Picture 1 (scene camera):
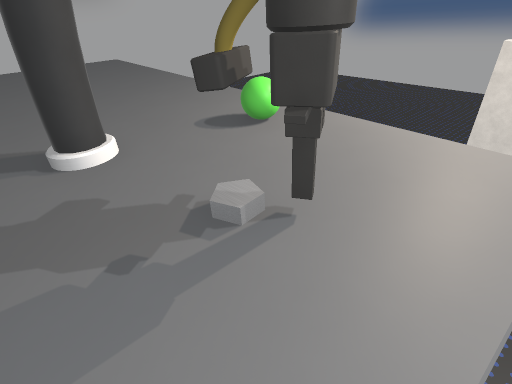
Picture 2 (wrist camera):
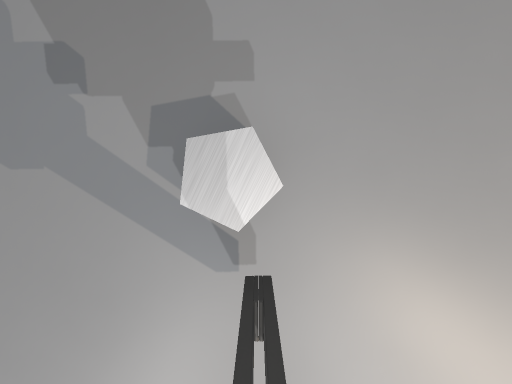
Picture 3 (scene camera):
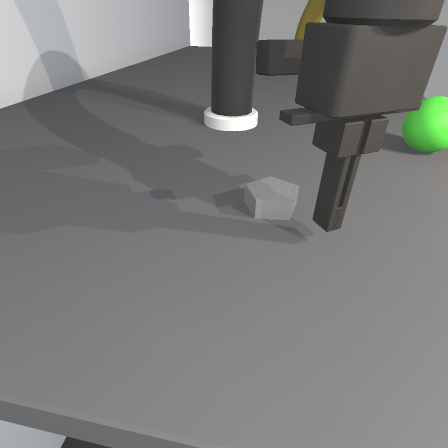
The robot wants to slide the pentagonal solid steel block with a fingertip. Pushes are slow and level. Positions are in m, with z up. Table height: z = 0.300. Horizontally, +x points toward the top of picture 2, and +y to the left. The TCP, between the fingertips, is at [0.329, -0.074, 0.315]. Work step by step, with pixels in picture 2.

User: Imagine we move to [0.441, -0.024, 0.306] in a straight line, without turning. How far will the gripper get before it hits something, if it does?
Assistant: Path of the gripper's tip: [258, 292] to [166, 84]
Height above the table: 0.015 m to 0.006 m
After 0.028 m, a finger hits the pentagonal solid steel block at [239, 227].
Answer: About 0.028 m
